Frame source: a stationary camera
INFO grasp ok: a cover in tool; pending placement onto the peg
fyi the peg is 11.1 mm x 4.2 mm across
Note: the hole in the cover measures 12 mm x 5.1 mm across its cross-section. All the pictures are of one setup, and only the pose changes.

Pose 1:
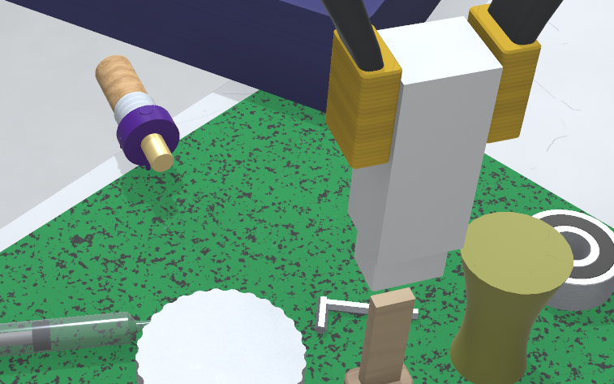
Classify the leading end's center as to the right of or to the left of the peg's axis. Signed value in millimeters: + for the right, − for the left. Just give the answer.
0.0
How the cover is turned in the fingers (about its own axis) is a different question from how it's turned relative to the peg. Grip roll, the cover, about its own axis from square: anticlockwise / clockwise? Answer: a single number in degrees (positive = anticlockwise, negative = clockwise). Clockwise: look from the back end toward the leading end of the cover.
0.0
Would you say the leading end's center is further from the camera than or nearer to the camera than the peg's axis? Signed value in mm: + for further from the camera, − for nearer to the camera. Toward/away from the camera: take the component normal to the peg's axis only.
0.0
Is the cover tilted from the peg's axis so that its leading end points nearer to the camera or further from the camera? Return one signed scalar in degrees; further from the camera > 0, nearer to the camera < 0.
0.0
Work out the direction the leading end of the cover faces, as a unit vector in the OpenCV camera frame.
[-0.02, 0.75, 0.66]
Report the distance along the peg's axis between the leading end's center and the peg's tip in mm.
11.9 mm

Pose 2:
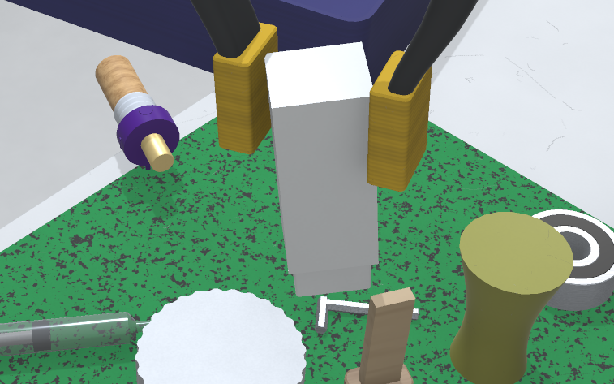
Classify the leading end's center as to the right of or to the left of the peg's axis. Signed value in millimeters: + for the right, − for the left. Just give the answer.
-16.9
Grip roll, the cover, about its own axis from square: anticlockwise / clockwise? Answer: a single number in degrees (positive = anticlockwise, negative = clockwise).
+28.1
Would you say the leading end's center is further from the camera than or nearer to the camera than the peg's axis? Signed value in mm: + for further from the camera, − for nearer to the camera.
+3.3
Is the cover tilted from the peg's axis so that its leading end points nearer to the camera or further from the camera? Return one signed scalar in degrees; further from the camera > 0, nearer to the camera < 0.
+2.5
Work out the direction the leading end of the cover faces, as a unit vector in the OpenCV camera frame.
[0.10, 0.73, 0.68]
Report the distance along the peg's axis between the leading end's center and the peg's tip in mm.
1.4 mm

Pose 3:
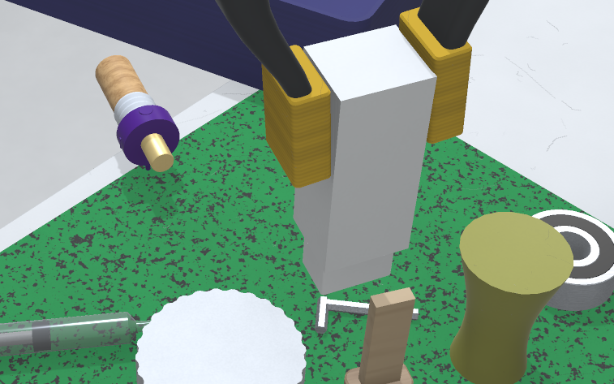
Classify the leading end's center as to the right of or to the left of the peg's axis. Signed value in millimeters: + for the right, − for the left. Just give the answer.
-13.0
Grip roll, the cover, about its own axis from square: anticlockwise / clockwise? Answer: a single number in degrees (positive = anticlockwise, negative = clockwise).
-0.1
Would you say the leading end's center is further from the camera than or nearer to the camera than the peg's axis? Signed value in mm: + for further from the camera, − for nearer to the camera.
+0.3
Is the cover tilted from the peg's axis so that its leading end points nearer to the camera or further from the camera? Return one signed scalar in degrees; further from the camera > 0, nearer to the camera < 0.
+2.1
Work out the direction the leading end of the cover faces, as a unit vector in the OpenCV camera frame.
[-0.01, 0.72, 0.69]
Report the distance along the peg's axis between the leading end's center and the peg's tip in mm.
8.0 mm

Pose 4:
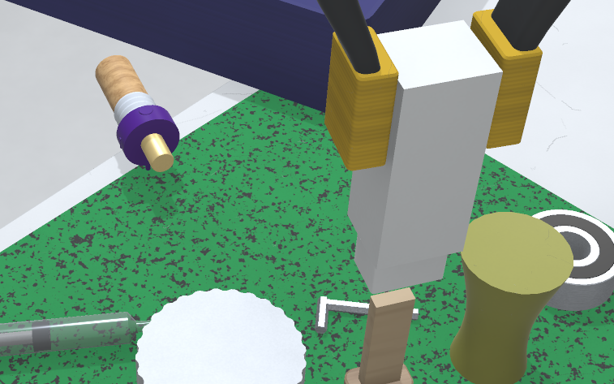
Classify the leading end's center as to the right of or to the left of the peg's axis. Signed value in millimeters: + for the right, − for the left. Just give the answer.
+0.1
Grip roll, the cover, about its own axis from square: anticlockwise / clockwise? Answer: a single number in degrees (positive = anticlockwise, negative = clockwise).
+2.4
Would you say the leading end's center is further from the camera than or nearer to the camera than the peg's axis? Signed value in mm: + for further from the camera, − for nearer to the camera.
-0.1
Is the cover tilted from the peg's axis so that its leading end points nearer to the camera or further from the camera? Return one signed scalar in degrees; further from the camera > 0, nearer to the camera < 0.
+0.2
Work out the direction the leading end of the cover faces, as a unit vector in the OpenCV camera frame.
[-0.02, 0.74, 0.67]
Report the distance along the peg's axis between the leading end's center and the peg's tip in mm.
11.0 mm
